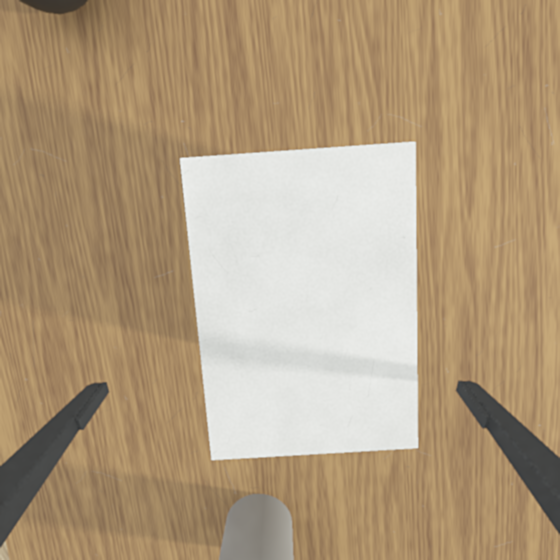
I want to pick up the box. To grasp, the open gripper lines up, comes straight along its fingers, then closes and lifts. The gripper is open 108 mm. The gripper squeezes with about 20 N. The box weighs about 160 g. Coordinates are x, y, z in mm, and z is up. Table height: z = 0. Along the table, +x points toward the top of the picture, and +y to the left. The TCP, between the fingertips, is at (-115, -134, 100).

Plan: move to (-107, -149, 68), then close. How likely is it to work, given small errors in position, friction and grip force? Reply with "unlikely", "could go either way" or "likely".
likely

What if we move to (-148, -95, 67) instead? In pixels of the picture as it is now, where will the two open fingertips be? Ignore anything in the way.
(62, 424) and (315, 423)

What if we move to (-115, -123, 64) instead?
(125, 347) and (383, 345)
